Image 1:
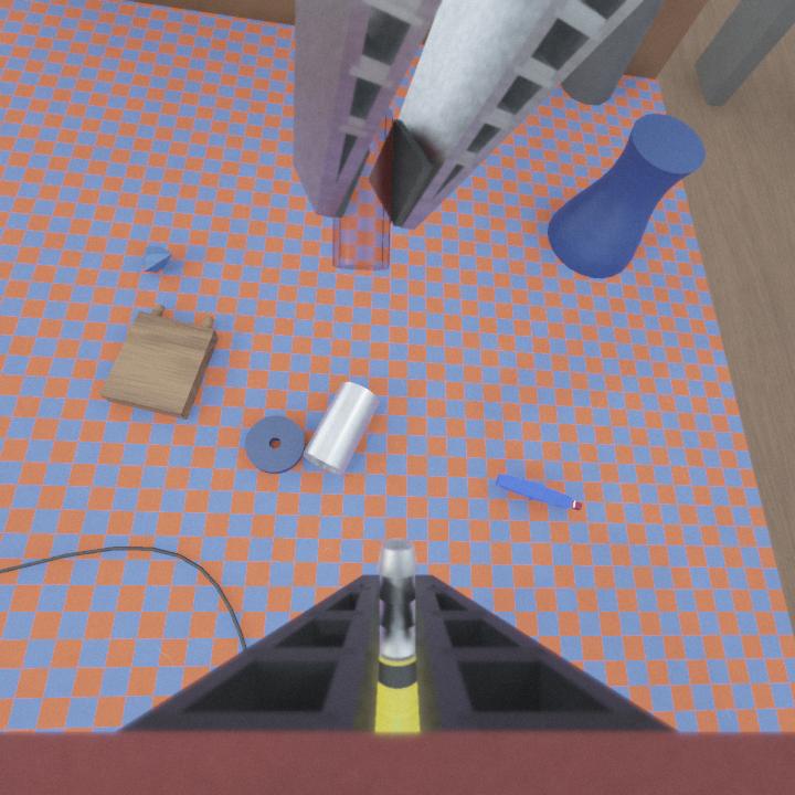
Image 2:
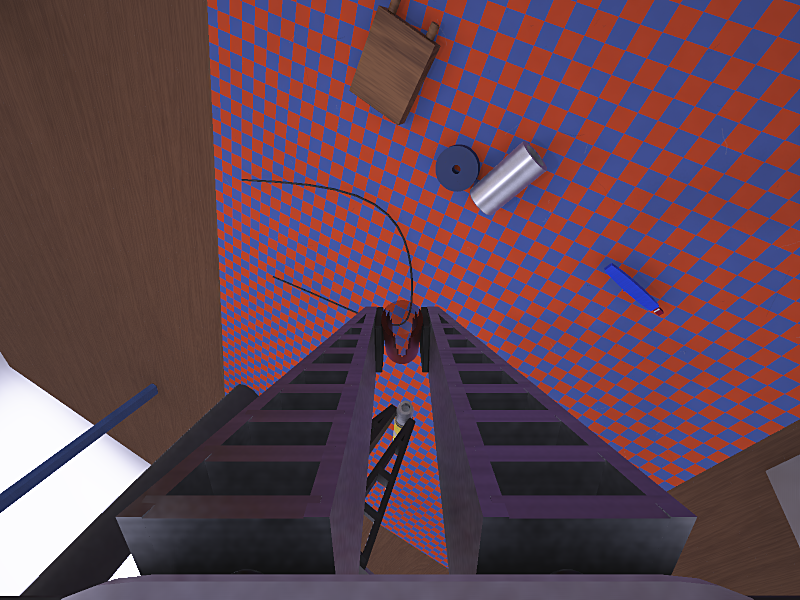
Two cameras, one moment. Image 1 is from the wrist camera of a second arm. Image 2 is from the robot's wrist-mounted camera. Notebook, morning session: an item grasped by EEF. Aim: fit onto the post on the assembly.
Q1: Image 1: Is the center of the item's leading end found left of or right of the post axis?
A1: left
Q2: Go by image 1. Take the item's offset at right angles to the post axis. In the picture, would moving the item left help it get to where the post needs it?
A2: No
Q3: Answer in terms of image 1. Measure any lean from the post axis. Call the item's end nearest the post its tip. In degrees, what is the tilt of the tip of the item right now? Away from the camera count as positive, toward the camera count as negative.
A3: +6°
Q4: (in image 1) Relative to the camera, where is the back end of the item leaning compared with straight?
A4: Toward the camera
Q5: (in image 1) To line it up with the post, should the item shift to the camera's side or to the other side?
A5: the camera's side
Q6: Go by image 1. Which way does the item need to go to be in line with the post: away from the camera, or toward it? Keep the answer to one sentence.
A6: It needs to go toward the camera.
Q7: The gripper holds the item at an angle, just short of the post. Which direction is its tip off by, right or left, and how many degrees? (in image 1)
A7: Left, 2 degrees
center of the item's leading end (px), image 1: (361, 268)
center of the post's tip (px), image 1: (397, 544)
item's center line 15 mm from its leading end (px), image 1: (362, 200)
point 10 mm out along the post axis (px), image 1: (397, 503)
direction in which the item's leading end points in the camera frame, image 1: [-0.03, 0.98, 0.20]
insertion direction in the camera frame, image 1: [0.00, 1.00, 0.09]
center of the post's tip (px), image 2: (405, 407)
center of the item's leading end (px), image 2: (402, 347)
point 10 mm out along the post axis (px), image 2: (406, 403)
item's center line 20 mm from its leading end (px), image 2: (402, 332)
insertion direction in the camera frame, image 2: [-0.03, 0.49, 0.87]
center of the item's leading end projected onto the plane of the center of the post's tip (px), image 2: (397, 391)
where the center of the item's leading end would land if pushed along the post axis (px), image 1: (362, 536)
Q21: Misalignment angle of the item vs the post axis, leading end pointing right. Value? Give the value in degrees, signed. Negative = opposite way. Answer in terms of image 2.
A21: 2
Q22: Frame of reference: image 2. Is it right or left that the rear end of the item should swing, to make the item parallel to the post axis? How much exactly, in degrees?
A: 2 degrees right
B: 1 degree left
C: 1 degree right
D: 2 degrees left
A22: A
